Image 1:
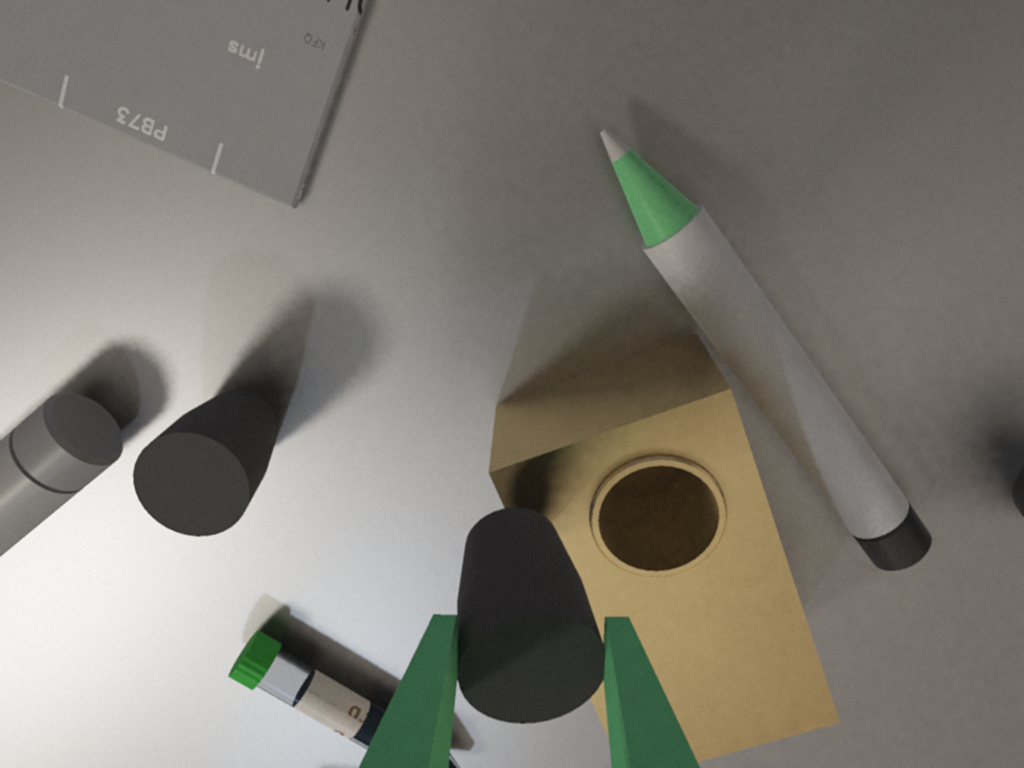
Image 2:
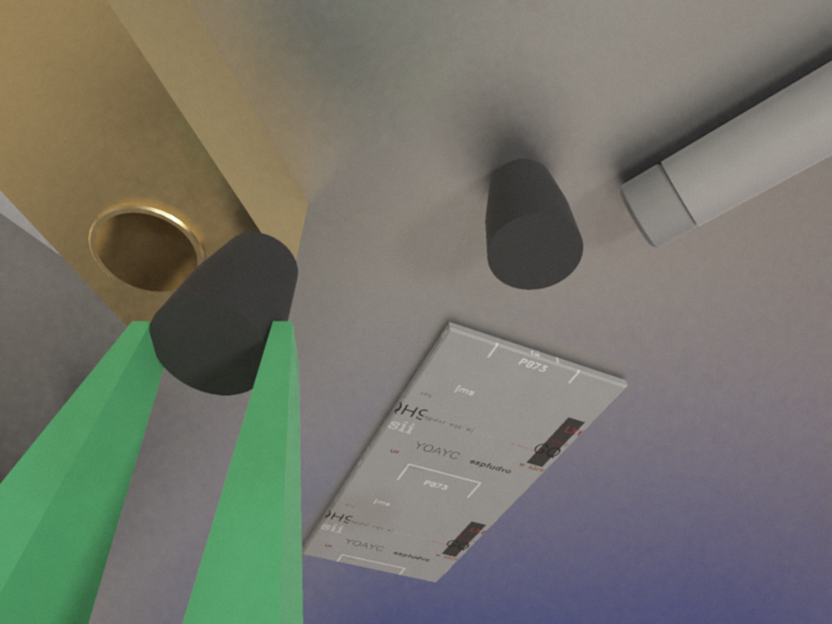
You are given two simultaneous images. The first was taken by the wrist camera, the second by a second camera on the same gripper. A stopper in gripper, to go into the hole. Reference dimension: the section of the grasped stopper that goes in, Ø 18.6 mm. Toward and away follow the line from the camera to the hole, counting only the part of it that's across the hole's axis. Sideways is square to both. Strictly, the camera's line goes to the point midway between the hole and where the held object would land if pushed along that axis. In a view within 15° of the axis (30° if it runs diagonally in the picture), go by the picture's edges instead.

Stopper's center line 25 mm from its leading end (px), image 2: [210, 346]
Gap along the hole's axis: 5.9 mm
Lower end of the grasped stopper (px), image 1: [511, 545]
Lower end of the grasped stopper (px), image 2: [260, 266]
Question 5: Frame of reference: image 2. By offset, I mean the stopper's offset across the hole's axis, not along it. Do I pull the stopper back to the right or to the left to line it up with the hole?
left
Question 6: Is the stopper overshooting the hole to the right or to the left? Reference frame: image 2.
right
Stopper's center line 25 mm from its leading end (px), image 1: [532, 667]
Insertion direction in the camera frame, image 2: [0.00, -0.67, 0.74]
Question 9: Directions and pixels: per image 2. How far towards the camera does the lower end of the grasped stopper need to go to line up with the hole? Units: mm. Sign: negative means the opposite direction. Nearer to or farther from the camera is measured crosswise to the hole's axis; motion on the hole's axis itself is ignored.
-12.1
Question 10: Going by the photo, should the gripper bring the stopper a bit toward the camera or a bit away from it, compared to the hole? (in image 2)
A bit away from the camera, 12.1 mm.
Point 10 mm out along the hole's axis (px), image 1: [667, 553]
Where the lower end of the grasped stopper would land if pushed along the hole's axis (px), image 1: [512, 526]
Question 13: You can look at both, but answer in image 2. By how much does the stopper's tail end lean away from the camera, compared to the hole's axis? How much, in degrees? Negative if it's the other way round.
-3
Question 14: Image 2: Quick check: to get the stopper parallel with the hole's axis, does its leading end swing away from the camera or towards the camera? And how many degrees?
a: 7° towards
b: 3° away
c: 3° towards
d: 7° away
c
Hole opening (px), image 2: [147, 254]
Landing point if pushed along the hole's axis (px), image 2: [265, 247]
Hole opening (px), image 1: [658, 519]
